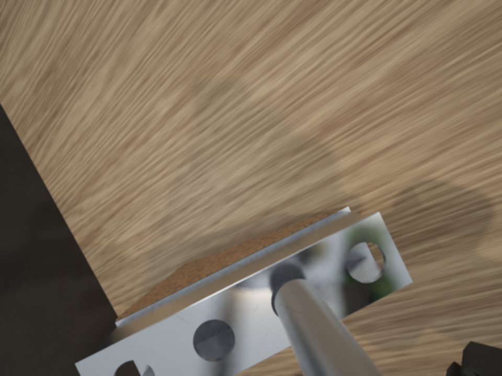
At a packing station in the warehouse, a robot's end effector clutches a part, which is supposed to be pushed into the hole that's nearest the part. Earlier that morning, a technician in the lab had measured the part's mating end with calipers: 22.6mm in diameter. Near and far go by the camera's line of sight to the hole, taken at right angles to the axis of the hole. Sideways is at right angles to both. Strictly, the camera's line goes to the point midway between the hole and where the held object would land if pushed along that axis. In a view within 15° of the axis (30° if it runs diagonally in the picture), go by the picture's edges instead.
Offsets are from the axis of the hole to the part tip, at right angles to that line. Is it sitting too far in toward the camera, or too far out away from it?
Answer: Too far in toward the camera
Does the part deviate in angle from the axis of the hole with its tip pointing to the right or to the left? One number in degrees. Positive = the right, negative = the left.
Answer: -4
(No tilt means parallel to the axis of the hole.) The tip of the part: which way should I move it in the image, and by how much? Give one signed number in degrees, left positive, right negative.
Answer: -4°
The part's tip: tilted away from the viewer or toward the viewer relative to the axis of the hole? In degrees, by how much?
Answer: 11 degrees toward
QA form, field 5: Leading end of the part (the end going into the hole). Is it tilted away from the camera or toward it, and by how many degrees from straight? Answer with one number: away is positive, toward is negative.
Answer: -11°
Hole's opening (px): x=291, y=300
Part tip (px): x=296, y=299
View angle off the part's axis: 42 degrees
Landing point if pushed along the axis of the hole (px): x=291, y=290
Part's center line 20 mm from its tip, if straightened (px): x=308, y=326
